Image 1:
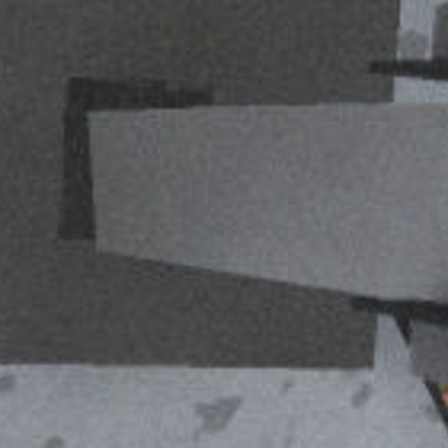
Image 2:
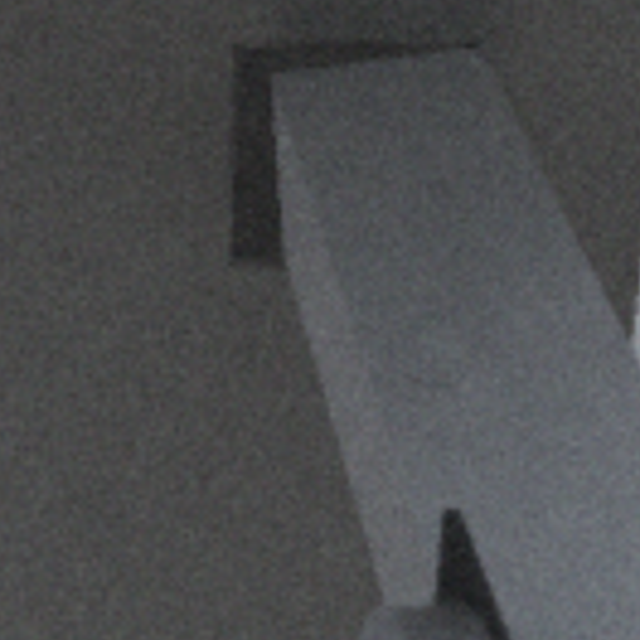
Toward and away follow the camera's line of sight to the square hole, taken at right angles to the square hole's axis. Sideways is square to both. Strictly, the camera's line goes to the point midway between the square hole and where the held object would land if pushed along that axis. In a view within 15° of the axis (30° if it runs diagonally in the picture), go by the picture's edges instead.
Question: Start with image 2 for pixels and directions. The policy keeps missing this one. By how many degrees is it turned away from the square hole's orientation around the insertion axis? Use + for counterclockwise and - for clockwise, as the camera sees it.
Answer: 7°

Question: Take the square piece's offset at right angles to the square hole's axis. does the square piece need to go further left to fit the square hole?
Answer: yes

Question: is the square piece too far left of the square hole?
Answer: no
